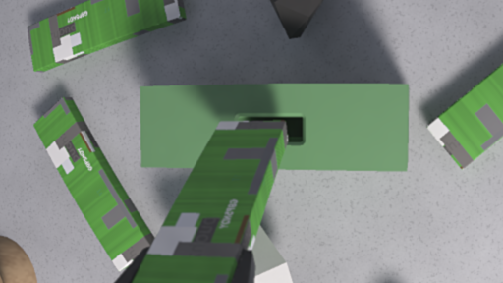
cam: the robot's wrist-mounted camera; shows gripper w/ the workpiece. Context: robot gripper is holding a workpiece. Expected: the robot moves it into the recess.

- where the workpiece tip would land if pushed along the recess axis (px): (260, 130)
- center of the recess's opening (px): (269, 129)

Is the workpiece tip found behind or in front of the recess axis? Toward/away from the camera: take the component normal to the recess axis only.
behind

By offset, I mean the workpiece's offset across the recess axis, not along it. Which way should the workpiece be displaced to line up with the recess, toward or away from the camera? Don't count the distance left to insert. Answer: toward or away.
toward
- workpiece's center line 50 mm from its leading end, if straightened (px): (203, 139)

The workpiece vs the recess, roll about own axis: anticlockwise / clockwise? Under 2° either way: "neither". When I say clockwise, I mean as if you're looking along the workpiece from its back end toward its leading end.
neither
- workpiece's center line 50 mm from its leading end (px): (215, 216)
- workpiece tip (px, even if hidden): (253, 131)

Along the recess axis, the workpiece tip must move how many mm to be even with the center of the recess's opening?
Can't tell exactly when looking along the axis: probably 0 to 19 mm. A look from the side would settle it.

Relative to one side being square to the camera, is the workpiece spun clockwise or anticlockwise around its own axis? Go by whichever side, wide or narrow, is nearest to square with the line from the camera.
anticlockwise
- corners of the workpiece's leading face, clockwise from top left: (221, 122), (284, 121), (286, 141), (224, 141)

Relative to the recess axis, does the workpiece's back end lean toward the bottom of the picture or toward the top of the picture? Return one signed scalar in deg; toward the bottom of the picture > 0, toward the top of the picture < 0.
26

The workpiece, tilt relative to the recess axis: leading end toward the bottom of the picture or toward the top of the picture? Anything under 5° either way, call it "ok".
up
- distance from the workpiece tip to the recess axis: 3.5 mm
